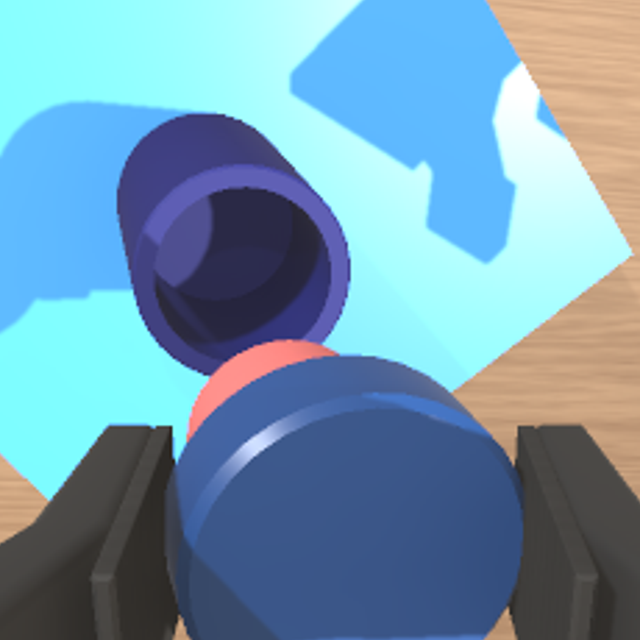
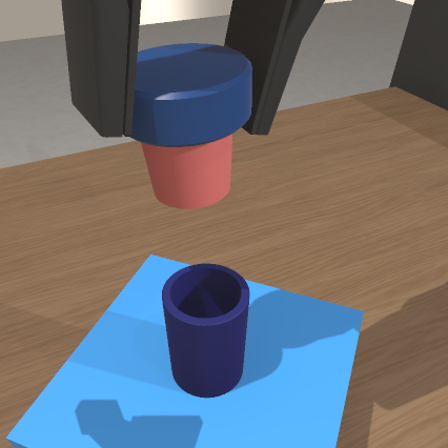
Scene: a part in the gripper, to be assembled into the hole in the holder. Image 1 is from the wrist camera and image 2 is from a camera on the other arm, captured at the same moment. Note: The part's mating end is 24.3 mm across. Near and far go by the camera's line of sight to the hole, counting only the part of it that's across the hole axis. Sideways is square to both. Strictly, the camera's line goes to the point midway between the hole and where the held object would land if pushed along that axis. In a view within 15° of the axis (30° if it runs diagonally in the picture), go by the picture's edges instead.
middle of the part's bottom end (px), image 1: (283, 433)
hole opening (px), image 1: (244, 278)
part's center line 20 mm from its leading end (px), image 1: (329, 512)
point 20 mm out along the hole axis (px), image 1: (267, 323)
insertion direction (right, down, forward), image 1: [-0.22, -0.46, 0.86]
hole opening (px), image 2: (205, 291)
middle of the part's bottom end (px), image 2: (191, 186)
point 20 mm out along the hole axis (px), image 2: (204, 245)
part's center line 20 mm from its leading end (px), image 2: (184, 116)
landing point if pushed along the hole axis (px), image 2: (196, 277)
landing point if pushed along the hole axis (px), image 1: (240, 333)
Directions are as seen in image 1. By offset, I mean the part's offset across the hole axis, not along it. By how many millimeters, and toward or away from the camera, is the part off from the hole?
7.1 mm away from the camera.
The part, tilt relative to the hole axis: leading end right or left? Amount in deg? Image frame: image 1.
3° left
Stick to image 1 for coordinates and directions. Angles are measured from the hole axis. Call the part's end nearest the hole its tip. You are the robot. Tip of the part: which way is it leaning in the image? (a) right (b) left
b
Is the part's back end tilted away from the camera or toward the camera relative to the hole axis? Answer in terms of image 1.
away
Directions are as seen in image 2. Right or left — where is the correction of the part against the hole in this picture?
Right
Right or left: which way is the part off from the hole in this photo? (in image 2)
It's off to the left.
